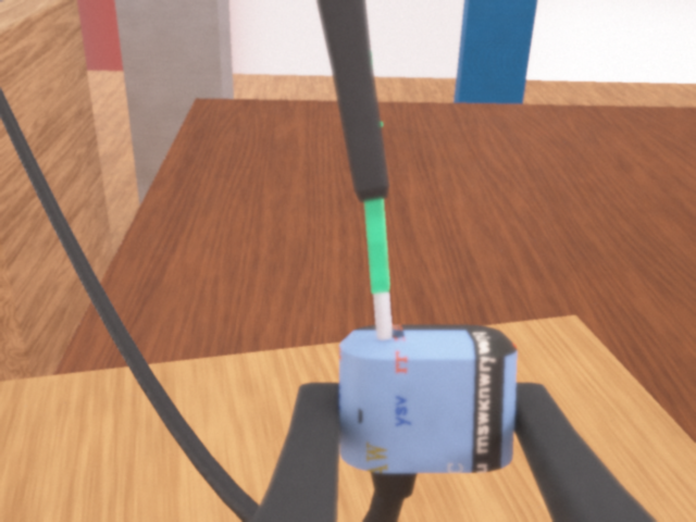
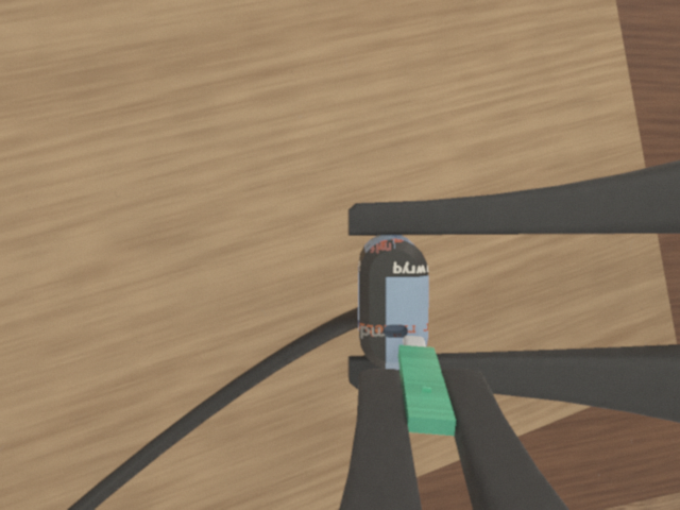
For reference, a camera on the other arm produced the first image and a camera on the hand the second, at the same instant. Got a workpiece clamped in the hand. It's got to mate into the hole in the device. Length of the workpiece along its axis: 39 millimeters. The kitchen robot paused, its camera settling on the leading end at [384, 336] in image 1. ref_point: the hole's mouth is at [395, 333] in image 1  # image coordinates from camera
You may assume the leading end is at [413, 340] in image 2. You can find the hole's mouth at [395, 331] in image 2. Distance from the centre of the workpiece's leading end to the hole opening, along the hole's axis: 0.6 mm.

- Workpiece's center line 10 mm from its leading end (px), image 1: [379, 265]
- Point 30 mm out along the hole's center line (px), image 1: [397, 123]
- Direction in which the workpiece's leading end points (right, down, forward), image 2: [0.04, -0.18, 0.98]
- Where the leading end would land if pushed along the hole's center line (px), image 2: [413, 340]
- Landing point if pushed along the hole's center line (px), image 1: [384, 340]
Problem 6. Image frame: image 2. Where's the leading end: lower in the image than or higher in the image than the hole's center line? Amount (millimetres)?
1.7 mm lower
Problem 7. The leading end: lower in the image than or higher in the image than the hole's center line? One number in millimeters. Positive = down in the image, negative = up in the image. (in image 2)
1.7
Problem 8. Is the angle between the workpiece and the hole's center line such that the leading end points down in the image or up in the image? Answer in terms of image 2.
Up
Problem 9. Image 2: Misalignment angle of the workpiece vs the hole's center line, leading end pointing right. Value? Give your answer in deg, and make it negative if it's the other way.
1
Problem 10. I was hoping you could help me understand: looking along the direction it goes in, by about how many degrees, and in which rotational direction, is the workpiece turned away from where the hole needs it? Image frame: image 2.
4° clockwise
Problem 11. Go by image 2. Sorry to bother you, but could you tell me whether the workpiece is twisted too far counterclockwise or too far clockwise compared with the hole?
Clockwise
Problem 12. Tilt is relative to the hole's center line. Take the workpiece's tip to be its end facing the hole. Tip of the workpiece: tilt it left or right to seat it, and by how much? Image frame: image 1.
Left by 5°
